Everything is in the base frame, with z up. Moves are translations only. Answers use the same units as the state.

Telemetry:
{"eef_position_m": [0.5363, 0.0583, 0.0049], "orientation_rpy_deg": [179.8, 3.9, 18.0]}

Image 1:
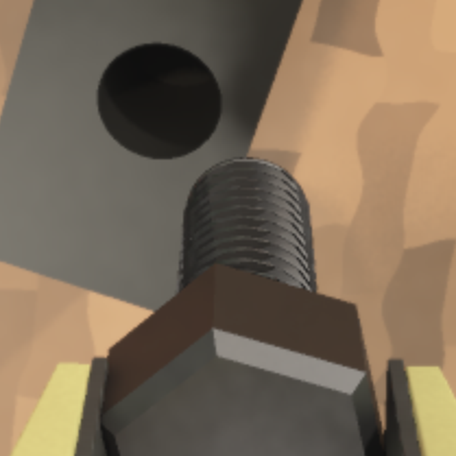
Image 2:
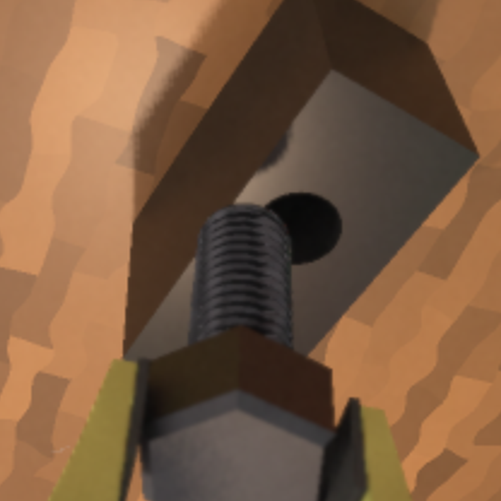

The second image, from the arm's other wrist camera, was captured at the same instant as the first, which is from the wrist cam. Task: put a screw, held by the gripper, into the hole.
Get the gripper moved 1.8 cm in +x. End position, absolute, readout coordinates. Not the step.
[0.5543, 0.0583, 0.0049]
